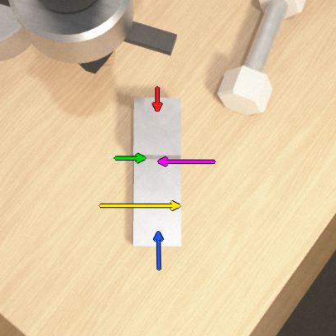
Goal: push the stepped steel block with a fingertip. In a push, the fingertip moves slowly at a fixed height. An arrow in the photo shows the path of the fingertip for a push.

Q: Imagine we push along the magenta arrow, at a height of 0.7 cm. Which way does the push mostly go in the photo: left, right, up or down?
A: left

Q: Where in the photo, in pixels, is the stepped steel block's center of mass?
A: (157, 160)

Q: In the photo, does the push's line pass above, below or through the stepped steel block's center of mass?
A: Through it

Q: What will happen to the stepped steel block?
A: It slides along with almost no turn.
